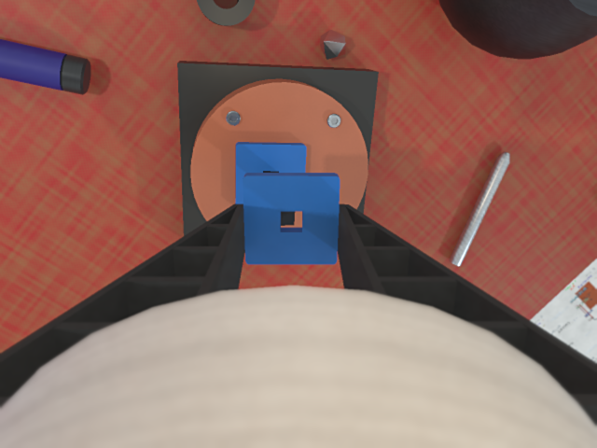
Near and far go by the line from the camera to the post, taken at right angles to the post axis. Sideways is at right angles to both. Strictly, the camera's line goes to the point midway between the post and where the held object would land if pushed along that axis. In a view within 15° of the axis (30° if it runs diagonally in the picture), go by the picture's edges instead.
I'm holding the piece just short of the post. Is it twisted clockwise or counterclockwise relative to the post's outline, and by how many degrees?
Counterclockwise, 2 degrees.

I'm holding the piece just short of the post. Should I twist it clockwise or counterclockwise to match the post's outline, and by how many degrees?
Clockwise, 2 degrees.

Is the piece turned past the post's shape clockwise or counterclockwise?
counterclockwise

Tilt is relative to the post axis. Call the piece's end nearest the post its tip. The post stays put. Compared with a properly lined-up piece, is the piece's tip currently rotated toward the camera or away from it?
The tip is rotated 4° away from the camera.

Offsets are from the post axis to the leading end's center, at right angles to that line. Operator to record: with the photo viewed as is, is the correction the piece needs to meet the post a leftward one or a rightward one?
Leftward

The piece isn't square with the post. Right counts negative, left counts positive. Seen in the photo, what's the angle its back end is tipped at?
8°

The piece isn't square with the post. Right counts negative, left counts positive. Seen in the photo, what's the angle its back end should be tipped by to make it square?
-8°

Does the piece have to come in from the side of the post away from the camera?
No
